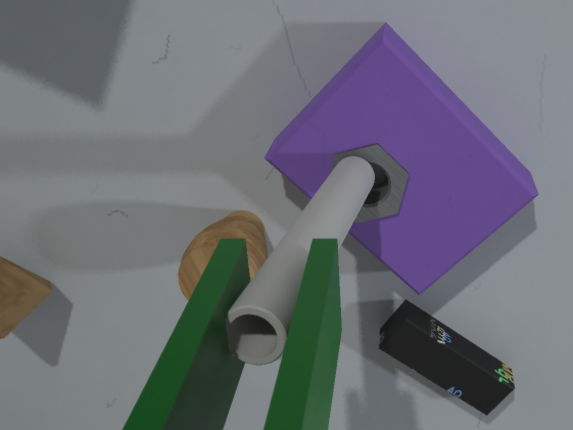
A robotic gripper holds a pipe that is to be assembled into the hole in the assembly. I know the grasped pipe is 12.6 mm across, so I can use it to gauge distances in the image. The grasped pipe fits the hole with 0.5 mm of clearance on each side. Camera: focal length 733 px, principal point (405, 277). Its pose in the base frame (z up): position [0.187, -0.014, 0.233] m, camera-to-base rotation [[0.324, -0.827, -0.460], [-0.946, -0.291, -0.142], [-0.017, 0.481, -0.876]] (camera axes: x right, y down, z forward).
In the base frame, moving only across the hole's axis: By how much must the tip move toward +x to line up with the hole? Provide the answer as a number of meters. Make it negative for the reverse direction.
-0.0022
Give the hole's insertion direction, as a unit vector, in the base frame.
[0.00, 0.00, -1.00]
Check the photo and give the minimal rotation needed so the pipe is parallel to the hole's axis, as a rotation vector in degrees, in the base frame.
[7, -1, 0]
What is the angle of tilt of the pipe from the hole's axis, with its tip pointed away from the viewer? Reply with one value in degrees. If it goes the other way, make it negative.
2
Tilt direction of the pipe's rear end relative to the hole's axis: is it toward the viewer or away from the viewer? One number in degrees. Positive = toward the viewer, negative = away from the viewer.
2
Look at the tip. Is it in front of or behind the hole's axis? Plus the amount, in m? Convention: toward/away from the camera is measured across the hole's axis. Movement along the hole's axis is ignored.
0.0027 m in front
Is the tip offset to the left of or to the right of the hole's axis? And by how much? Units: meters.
0.0042 m left
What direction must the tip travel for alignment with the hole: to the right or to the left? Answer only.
right
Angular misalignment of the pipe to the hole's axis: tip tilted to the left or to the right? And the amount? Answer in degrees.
7° right
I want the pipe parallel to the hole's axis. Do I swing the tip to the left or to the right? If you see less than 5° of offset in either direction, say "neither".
left
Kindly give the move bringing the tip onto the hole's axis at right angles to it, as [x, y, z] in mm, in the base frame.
[-2.2, -4.5, 0.0]
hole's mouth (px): (366, 185)
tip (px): (354, 176)
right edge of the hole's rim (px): (388, 189)
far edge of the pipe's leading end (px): (350, 195)
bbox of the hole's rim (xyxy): [344, 164, 388, 205]
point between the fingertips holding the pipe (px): (284, 283)
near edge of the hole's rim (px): (370, 164)
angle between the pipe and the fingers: 8°
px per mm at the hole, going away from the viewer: 3.0
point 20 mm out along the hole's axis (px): (362, 211)
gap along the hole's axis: 0.0021 m
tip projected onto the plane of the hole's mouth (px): (354, 174)
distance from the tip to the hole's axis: 0.0050 m
